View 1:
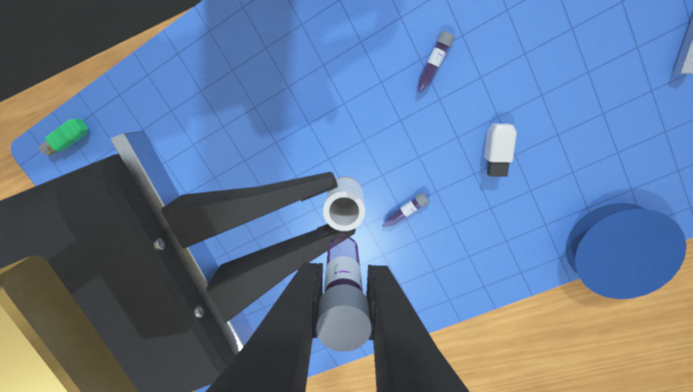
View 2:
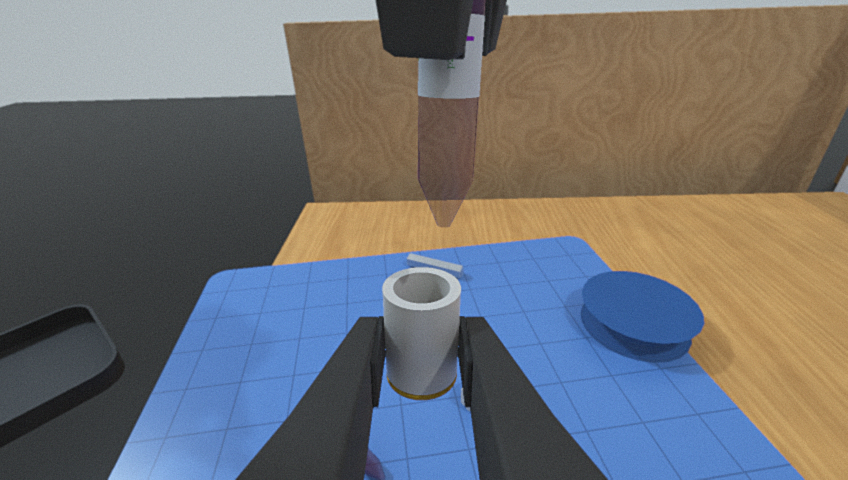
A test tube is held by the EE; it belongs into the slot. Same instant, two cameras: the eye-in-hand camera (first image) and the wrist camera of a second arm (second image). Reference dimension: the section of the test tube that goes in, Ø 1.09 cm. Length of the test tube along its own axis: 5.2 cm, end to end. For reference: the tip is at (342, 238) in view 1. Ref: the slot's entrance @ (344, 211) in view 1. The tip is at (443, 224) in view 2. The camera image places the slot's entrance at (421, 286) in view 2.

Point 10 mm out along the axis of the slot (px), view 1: (343, 220)
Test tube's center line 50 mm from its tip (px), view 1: (343, 324)
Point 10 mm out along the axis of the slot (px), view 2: (421, 247)
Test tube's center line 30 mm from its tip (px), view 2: (449, 66)
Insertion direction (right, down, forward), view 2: [0.00, 0.90, 0.43]
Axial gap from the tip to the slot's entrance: 16.2 mm
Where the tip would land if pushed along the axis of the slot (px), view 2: (442, 291)
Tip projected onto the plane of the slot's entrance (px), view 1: (343, 222)
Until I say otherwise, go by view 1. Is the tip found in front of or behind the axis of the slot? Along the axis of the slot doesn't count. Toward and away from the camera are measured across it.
Behind
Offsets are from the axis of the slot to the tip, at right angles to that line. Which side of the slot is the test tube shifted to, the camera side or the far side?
The far side, 4.9 mm.
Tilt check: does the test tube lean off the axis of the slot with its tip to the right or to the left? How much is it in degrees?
Left, 2 degrees
